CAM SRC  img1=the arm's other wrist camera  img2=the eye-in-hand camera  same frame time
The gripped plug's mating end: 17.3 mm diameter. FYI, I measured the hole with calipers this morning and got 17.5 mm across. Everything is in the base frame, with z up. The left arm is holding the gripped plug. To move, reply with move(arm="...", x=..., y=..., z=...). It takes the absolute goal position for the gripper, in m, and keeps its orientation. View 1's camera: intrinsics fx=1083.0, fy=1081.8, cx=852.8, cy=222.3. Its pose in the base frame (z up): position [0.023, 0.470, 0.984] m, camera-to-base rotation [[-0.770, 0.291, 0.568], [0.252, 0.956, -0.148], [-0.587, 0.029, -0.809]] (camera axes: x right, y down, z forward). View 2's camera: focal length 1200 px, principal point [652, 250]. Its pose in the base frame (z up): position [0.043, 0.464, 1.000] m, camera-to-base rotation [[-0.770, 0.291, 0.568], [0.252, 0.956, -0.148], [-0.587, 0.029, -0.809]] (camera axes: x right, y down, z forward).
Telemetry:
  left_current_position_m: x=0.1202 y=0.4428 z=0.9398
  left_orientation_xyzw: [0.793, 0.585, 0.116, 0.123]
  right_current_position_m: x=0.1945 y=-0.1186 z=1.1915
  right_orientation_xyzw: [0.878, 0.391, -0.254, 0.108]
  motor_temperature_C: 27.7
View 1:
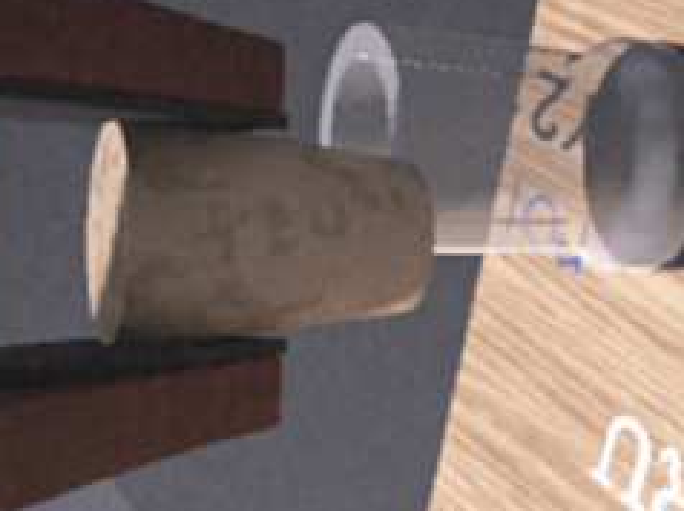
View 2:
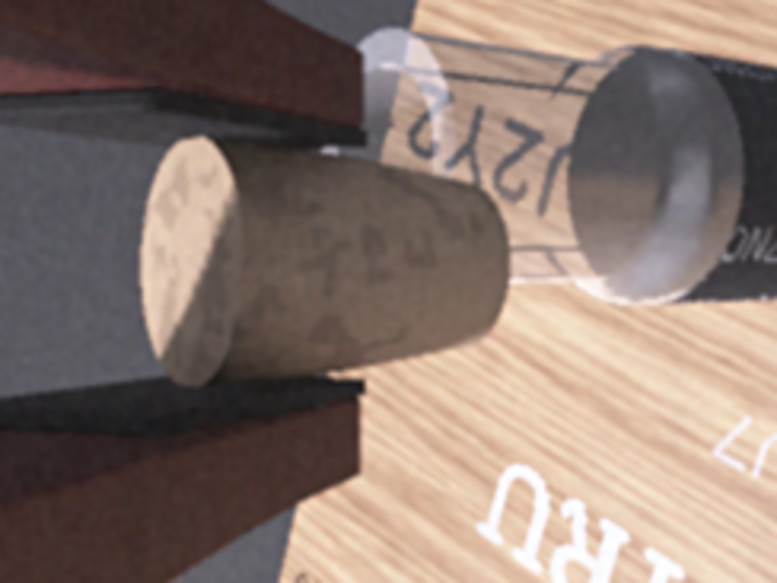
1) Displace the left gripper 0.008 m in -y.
move(arm="left", x=0.1202, y=0.4348, z=0.9398)
